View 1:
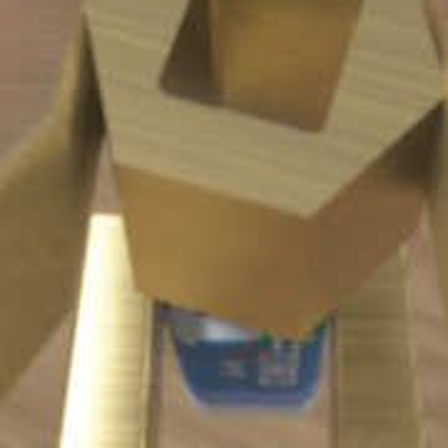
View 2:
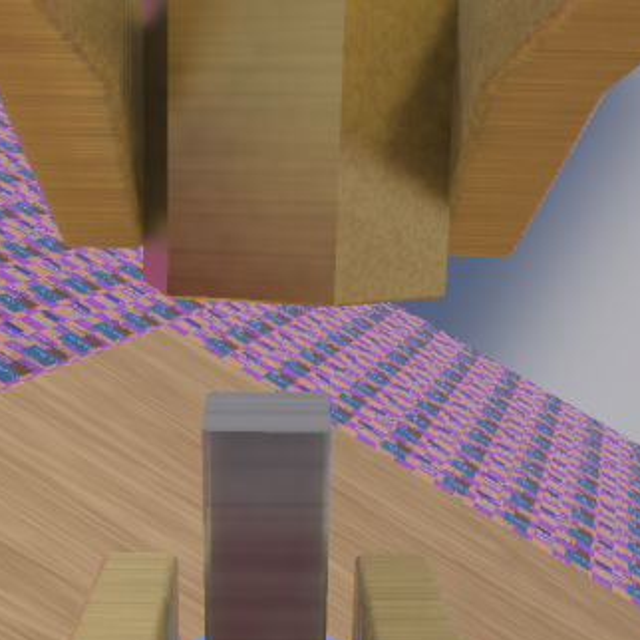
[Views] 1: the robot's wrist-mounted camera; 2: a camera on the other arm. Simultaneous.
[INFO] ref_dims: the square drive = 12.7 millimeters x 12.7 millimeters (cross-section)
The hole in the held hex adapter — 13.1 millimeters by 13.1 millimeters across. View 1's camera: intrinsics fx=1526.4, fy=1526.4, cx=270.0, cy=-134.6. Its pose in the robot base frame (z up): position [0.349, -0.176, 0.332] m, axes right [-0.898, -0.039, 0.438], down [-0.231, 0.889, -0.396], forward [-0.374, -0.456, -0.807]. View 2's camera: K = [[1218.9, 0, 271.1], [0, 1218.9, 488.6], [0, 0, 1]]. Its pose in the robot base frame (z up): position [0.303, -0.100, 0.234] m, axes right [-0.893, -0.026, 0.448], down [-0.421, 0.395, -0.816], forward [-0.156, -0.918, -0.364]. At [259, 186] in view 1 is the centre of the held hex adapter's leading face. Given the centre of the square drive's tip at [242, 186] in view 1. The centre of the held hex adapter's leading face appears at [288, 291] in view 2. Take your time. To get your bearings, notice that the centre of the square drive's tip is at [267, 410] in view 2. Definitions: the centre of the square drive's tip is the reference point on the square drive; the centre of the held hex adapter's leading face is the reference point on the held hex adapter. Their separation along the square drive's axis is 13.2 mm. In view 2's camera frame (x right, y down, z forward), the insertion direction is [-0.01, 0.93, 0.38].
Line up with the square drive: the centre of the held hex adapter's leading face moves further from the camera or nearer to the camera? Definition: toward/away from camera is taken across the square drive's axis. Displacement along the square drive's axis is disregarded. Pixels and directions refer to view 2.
further
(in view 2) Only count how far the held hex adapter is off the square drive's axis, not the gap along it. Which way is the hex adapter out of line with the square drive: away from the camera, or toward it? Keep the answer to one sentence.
It is out of line toward the camera.
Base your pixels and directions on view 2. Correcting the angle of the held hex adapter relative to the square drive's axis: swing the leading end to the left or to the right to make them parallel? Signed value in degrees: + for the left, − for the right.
-1
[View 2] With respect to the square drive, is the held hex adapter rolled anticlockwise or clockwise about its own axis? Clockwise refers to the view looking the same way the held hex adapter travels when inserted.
clockwise
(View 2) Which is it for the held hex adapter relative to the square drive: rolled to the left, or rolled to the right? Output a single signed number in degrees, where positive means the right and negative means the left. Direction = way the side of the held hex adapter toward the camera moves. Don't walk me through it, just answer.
-16
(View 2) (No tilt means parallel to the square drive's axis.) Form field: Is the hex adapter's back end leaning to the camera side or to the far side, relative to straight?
The back end leans 8° to the far side.
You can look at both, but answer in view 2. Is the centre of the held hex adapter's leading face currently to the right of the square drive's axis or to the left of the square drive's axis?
right
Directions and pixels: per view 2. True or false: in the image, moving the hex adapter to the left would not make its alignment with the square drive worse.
True
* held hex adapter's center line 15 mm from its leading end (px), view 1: [261, 110]
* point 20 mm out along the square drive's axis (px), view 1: [237, 121]
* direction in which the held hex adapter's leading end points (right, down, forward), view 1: [-0.01, 0.59, 0.81]
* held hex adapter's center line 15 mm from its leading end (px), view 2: [293, 125]
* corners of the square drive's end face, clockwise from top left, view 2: [207, 391], [326, 392], [332, 432], [201, 431]
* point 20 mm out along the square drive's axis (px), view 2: [268, 211]
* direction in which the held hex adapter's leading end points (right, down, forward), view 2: [-0.02, 0.97, 0.25]
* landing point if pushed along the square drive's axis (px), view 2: [287, 423]
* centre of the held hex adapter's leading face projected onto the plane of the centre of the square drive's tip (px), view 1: [261, 224]
